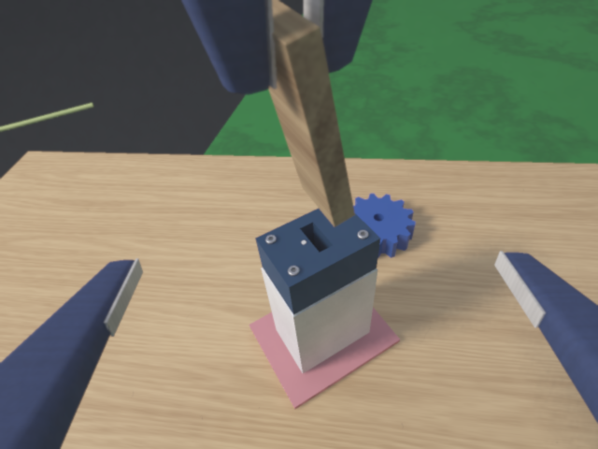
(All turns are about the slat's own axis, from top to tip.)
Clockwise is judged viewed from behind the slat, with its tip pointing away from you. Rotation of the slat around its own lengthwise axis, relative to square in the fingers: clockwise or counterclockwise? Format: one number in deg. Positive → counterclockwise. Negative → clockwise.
-2
